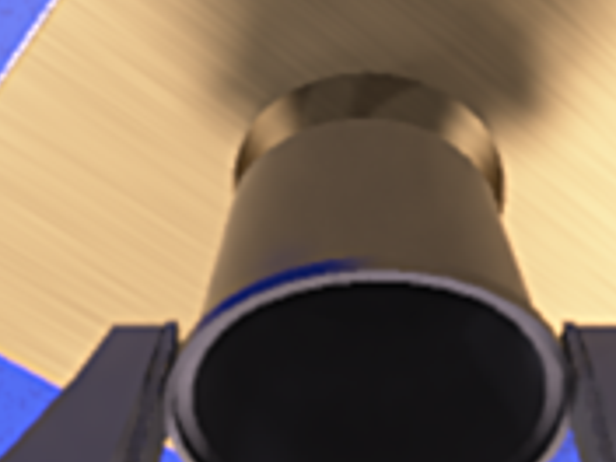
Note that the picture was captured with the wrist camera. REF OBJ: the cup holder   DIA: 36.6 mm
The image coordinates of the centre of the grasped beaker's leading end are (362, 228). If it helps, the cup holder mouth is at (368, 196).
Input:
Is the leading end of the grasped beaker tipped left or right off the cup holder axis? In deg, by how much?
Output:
Left, 4°
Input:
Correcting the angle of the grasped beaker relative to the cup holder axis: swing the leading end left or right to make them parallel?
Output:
Right
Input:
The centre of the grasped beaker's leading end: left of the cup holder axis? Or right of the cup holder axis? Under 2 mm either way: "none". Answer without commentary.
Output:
none
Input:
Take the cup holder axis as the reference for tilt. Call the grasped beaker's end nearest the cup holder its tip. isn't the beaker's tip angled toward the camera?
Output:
yes
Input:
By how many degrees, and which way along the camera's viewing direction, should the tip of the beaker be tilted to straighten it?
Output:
6° away from the camera
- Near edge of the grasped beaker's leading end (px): (370, 118)
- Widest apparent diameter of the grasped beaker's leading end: 266 px
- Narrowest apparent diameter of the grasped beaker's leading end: 200 px
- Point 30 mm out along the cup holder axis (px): (358, 349)
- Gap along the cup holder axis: 7.0 mm
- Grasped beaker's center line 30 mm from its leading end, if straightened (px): (351, 398)
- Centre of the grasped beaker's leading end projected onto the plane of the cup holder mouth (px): (364, 197)
